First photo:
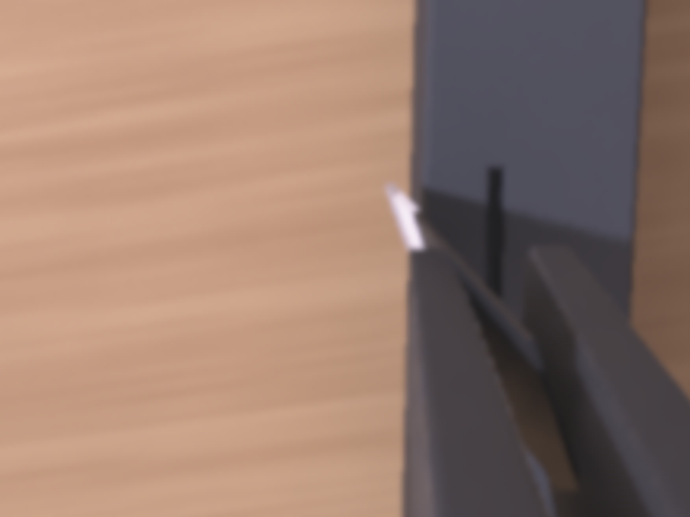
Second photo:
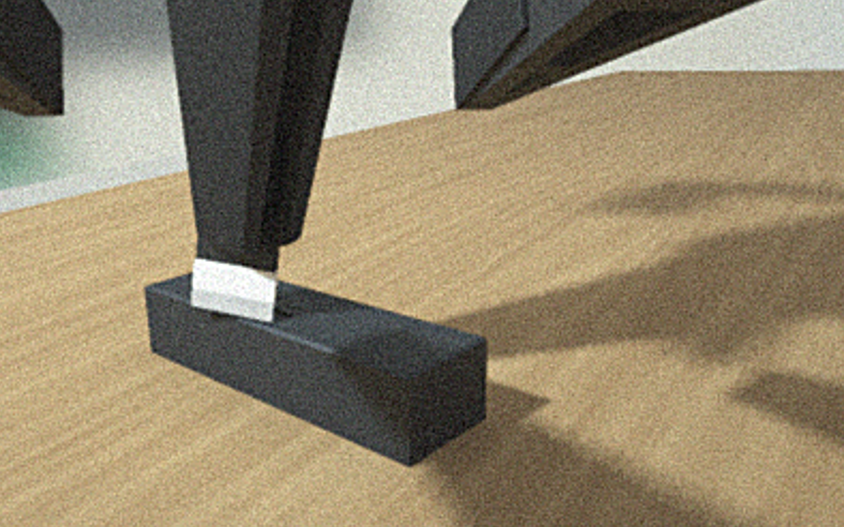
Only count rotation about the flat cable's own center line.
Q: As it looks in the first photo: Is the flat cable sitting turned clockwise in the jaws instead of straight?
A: No

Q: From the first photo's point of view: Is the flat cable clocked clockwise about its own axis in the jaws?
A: No

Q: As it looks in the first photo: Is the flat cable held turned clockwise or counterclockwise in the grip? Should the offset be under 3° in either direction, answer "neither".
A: Counterclockwise

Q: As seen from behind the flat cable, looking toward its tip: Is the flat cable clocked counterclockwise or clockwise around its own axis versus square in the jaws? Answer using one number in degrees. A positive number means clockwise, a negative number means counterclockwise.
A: -20

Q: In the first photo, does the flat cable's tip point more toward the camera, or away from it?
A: Away
